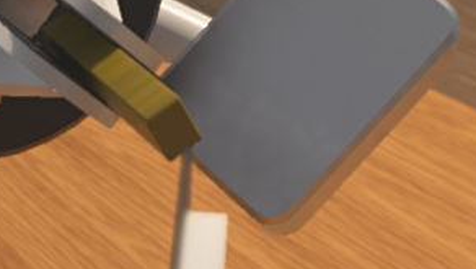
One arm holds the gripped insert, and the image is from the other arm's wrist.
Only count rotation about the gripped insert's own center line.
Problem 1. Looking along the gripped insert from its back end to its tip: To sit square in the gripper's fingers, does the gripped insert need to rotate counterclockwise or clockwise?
Clockwise
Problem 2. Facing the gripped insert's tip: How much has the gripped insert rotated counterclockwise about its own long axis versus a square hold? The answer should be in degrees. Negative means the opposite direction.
-18
